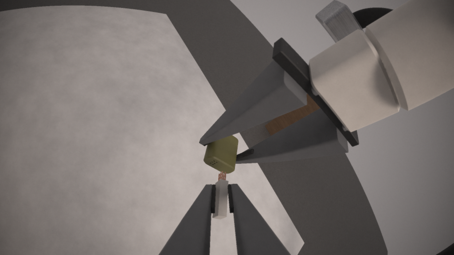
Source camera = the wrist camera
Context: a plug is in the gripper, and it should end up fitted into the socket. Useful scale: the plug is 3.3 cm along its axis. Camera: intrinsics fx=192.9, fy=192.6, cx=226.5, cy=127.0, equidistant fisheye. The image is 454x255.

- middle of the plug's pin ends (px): [222, 173]
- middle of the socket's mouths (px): [213, 162]
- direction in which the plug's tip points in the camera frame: [0.05, -0.76, 0.64]
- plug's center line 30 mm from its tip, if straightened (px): [215, 211]
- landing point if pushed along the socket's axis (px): [225, 155]
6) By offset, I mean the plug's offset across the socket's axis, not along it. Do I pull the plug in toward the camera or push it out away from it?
Push it out away from the camera, 14.6 mm.
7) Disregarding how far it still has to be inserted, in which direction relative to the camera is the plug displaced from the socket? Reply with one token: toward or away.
toward
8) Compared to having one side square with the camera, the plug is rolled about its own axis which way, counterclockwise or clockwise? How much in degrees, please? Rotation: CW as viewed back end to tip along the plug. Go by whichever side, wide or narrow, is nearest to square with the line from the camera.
Unclear from this view: somewhere between 76 degrees clockwise and 18 degrees clockwise. I'd look again from closer, or from another side.
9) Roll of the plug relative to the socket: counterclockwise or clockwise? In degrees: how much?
Hard to tell from this view: probably between 9 degrees clockwise and 48 degrees counterclockwise. I'd look again from closer, or from another side.
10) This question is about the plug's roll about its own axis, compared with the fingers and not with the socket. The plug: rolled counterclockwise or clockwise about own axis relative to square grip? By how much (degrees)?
Hard to tell from this view: somewhere between 61 degrees clockwise and 3 degrees clockwise. A closer look or another angle would help.
